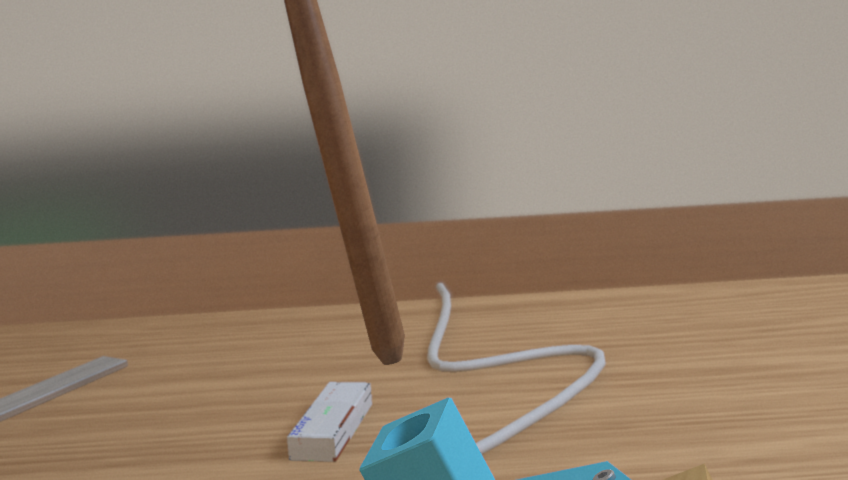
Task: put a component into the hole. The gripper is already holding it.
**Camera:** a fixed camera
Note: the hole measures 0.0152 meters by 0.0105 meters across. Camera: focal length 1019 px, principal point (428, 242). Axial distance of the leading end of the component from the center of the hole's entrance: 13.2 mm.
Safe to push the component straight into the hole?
Not yet. Tilt the component's rear end 13° left and 5° to the far side, pivoting on its leading end. Turn it 7° clockwise, as seen from its rear end. Shift the component 4.8 mm left and 7.5 mm to the near side. Then push it straight in.

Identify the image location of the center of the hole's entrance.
(406, 431)

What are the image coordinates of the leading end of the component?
(392, 359)

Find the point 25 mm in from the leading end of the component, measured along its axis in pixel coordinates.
(364, 248)

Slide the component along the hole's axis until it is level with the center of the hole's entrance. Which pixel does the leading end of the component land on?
(421, 411)
